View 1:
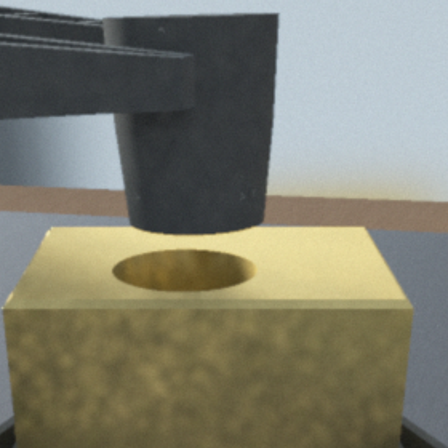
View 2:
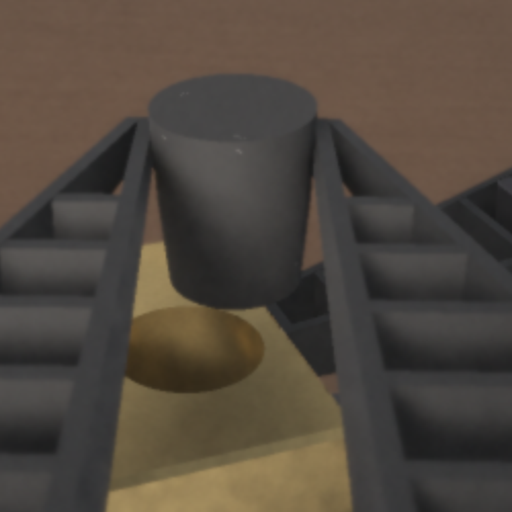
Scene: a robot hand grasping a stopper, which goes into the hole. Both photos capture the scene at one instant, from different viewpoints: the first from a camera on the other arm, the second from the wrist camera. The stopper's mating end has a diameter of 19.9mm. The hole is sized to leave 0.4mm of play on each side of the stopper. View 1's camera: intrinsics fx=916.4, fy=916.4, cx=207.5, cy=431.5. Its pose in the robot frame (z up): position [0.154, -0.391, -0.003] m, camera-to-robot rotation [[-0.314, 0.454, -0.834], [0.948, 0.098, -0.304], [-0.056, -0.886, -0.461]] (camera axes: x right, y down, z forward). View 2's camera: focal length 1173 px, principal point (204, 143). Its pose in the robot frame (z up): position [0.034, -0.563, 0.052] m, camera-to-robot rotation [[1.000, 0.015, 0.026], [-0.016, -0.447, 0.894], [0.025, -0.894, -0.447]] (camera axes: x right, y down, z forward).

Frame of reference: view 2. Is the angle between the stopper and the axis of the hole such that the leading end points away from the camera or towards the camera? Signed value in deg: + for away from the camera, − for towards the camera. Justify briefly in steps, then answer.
Leading end at (235, 273)
20 mm back along its center line: (233, 137)
If it were straight, that would be at (236, 135)
The difference has a component of 2.1 px towards the camera
At about 3.15 px/mm, that's 2.1 / 3.15 = 0.7 mm
Its back end leans asin(0.7 / 20) = 2° that way, so its leading end points away from the camera
Answer: 2

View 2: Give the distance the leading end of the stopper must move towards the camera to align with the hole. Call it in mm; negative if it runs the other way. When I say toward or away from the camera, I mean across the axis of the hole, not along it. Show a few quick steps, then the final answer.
View 2: leading end at (235, 273), hole at (187, 347)
View 1: leading end at (196, 220), hole at (184, 269)
Let g be the gap along the axis, d the offset away from view 2's camera, and s the offset to the right in view 2
s ≈ 6.4 mm
In view 2 it looks 9.6 mm out along the axis: 0.83 g + 0.55 d - 0.01 s = 9.6
In view 1 it looks 1.6 mm across the axis (right is positive): 0.93 d - 0.36 s = 1.6
Solving: g = 8.9 mm, d = 4.2 mm
Answer: 4.2

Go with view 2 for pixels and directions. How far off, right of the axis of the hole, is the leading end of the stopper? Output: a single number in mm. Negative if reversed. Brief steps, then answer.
Leading end at (235, 273), hole at (187, 347)
Gap along the axis ≈ 8.8 mm
Pushed straight in, it lands at (234, 329)
Its miss has a component of 47.4 px right
Scale that way ≈ 7.45 px/mm
Offset = 47.4 / 7.45 = 6.4 mm
Answer: 6.4
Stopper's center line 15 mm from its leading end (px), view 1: (193, 98)
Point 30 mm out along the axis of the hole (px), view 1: (182, 39)
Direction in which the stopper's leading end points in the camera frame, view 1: [0.02, 0.90, 0.42]
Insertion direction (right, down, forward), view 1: [0.00, 0.89, 0.46]
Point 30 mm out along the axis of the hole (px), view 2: (185, 139)
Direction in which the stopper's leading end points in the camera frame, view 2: [0.02, 0.90, 0.43]
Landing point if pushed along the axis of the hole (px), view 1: (197, 285)

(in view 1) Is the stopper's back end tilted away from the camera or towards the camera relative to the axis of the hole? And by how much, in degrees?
Away, 2°

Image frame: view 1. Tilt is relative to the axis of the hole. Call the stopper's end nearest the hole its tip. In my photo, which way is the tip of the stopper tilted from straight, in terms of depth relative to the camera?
Toward the camera

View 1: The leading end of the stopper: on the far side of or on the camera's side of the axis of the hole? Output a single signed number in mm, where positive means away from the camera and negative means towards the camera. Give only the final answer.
-7.4

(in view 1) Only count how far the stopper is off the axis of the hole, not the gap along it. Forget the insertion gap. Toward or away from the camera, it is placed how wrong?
Too much toward the camera
